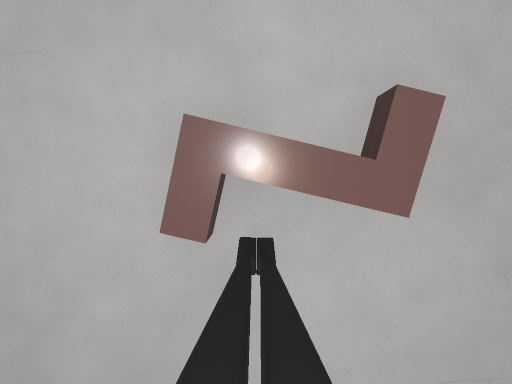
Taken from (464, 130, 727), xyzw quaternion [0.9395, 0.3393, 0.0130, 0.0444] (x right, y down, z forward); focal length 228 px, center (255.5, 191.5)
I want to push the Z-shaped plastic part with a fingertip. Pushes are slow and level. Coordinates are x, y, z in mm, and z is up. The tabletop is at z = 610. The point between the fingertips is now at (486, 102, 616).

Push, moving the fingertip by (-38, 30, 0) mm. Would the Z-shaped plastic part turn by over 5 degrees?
Yes
